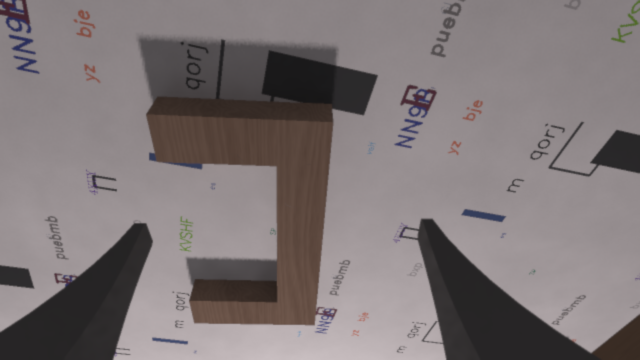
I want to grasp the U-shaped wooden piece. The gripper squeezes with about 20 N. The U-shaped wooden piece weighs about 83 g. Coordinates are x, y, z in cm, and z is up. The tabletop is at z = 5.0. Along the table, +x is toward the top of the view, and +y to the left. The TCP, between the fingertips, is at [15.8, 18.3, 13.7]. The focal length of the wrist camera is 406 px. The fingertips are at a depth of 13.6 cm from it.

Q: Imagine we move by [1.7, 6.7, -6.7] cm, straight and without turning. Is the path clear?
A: Yes

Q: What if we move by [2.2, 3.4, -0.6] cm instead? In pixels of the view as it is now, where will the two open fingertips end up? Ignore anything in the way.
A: [26, 169] and [317, 165]

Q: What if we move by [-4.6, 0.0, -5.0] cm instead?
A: [204, 225] and [384, 222]

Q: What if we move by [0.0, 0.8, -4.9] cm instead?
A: [167, 149] and [377, 146]

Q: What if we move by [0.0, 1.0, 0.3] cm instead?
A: [115, 238] and [390, 234]

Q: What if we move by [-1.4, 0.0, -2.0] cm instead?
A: [176, 221] and [403, 217]

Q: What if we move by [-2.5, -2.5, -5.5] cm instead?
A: [250, 185] and [437, 182]

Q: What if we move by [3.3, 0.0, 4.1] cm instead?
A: [45, 263] and [484, 255]

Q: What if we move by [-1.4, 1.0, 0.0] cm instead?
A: [132, 259] and [385, 255]
